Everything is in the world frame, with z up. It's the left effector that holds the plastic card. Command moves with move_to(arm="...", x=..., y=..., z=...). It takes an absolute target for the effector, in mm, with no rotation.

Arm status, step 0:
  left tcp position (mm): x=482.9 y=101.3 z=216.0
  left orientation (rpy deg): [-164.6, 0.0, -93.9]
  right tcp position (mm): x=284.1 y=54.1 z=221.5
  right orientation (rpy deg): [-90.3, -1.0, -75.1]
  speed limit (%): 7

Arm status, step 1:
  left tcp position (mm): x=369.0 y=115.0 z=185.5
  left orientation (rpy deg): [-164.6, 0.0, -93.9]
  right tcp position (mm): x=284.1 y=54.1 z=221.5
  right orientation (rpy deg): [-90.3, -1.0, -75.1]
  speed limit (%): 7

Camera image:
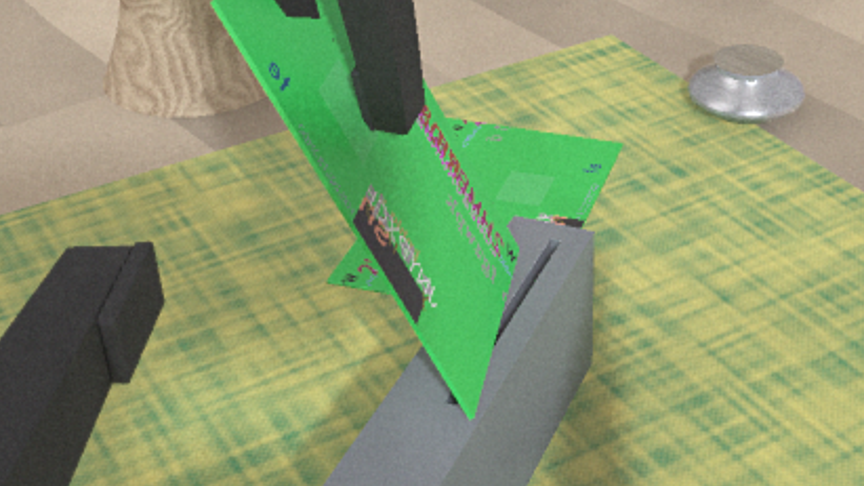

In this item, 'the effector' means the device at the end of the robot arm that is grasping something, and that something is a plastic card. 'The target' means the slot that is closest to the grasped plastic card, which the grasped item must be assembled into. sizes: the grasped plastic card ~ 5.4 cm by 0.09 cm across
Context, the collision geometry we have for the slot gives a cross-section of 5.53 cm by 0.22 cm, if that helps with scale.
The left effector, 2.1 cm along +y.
move_to(arm="left", x=369.0, y=136.0, z=185.5)
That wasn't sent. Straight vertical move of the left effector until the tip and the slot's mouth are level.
move_to(arm="left", x=369.0, y=115.0, z=184.8)
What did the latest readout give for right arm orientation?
[-90.3, -1.0, -75.1]
